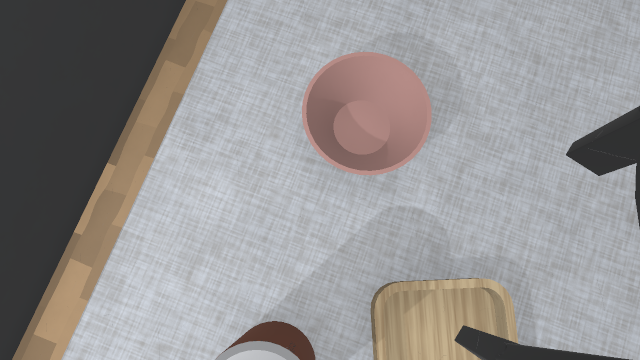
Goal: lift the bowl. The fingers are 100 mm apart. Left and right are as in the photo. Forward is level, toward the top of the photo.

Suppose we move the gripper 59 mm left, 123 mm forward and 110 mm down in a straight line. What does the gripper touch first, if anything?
Nothing
